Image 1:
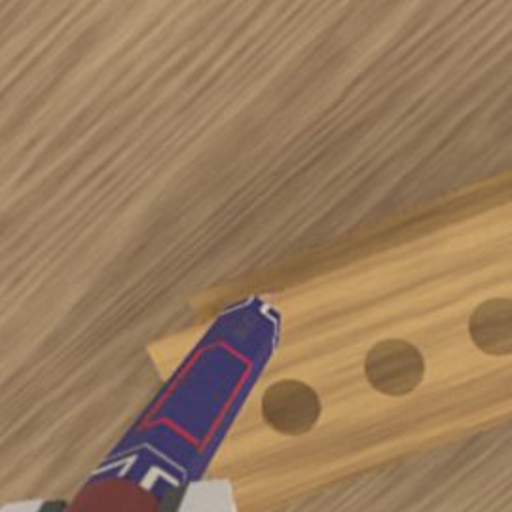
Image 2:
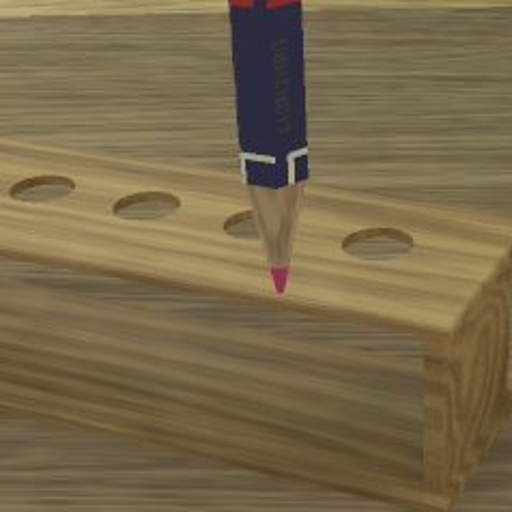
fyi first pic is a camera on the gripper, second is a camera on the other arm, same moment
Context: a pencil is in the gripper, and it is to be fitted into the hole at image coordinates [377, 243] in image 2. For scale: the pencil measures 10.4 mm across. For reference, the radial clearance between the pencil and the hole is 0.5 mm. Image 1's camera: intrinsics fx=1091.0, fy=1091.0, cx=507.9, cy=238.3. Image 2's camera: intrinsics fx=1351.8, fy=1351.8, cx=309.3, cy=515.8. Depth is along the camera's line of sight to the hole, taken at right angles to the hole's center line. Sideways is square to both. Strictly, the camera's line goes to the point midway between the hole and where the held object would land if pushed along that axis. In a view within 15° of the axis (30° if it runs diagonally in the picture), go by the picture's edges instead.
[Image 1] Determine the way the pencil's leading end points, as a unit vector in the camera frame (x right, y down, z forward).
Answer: [-0.02, -0.23, 0.97]

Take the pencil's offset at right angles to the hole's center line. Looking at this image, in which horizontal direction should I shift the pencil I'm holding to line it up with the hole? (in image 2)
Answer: To the right.

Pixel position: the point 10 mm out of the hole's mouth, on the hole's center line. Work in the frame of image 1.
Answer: [281, 428]

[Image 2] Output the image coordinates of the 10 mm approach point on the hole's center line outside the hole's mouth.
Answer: [376, 183]

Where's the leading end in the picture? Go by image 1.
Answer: [272, 295]

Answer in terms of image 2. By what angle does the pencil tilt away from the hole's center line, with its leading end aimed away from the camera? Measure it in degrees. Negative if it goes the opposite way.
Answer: +1

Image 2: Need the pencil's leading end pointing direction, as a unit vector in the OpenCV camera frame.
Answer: [0.04, 0.79, 0.62]

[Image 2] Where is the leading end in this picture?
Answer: [280, 291]

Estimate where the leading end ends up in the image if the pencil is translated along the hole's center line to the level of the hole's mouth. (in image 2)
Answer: [281, 299]

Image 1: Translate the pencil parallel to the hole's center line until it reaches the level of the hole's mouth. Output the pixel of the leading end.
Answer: [274, 293]

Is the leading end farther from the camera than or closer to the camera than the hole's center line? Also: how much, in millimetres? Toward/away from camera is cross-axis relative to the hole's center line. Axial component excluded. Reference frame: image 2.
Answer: 16.6 mm closer

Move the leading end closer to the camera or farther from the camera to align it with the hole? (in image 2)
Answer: Farther

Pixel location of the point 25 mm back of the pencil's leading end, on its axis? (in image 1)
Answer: [243, 338]

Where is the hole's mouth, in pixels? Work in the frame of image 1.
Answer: [290, 407]

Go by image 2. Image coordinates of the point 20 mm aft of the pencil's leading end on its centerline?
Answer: [273, 160]

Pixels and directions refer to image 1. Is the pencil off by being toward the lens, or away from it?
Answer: Toward the lens, 18.7 mm.

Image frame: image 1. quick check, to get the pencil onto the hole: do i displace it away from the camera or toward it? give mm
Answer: away from the camera, 18.7 mm
